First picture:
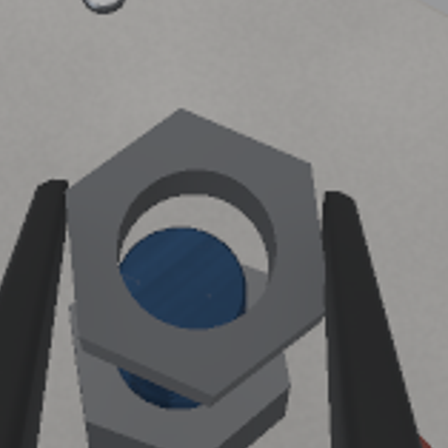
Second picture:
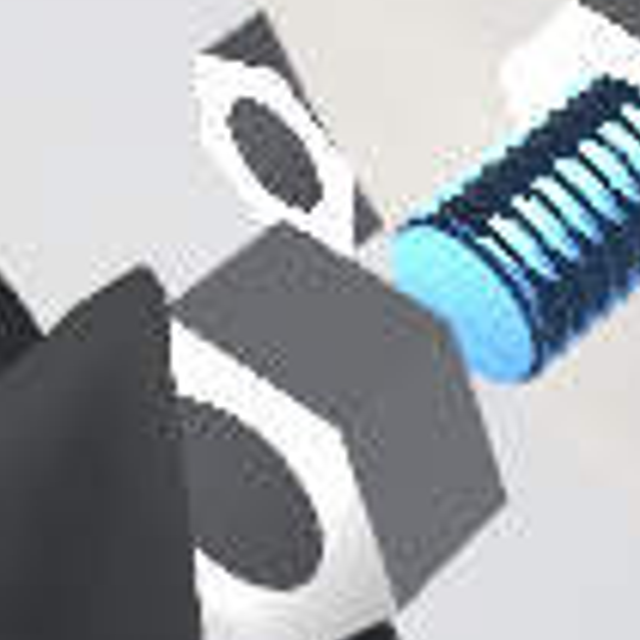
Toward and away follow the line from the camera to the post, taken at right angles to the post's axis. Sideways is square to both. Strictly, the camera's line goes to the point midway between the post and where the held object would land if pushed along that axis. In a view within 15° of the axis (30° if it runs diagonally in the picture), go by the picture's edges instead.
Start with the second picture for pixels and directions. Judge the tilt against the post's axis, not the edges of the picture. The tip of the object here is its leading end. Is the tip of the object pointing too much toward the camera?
No
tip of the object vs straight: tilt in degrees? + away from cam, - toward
+12°
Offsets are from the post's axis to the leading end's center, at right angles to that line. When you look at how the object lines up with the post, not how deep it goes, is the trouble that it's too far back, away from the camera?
No
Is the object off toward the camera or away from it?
toward
